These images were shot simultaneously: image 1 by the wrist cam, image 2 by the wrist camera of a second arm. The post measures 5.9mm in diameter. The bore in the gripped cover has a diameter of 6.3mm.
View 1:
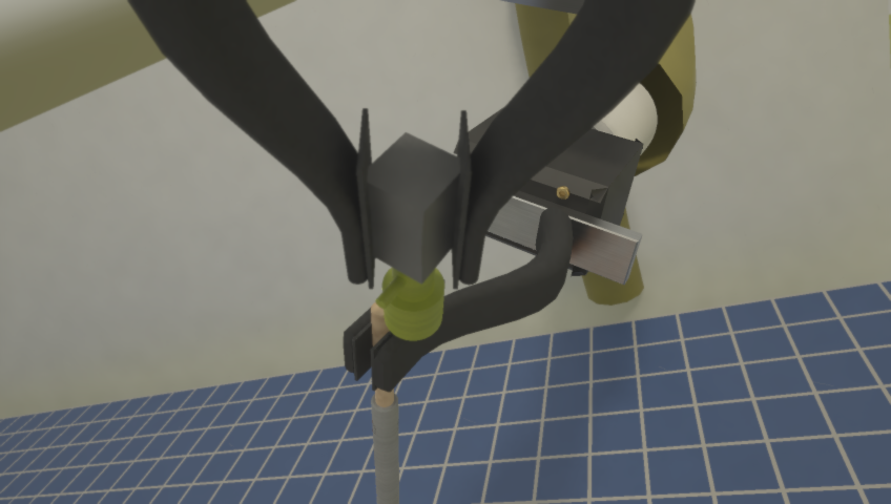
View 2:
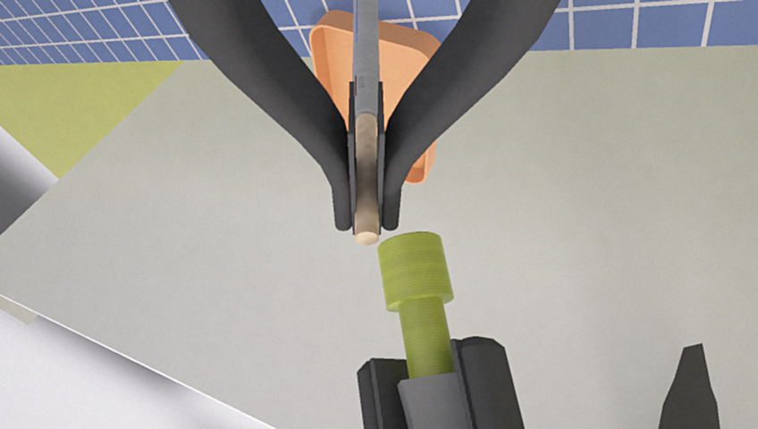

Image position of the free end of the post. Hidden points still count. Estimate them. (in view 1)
(381, 307)

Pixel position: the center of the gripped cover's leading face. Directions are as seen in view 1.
(413, 315)

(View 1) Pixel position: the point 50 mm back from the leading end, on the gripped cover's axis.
(414, 183)

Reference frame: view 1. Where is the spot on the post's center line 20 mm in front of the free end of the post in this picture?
(379, 250)

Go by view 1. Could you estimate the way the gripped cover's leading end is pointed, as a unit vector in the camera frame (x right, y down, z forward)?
[-0.05, 0.61, 0.79]

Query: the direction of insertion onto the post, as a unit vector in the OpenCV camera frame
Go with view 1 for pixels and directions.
[-0.05, 0.79, 0.62]

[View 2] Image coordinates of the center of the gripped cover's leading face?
(409, 243)

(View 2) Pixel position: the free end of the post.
(366, 238)

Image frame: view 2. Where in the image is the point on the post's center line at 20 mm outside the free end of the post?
(367, 317)

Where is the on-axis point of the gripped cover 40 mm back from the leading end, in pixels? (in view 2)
(443, 426)

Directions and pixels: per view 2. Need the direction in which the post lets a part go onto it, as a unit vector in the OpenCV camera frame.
[-0.02, -0.81, 0.58]

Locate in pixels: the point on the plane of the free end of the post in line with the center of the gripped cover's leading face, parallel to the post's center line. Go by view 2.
(408, 236)

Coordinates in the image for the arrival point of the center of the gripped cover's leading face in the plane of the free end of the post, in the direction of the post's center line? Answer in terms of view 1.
(413, 320)

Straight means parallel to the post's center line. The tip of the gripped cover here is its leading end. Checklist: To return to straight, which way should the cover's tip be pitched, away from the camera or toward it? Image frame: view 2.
The tip should be pitched 12° away from the camera.

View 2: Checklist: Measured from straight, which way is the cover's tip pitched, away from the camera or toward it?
The tip is pitched 12° toward the camera.

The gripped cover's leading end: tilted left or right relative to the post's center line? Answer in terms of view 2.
Left

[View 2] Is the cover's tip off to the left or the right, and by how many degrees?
The left, 7°
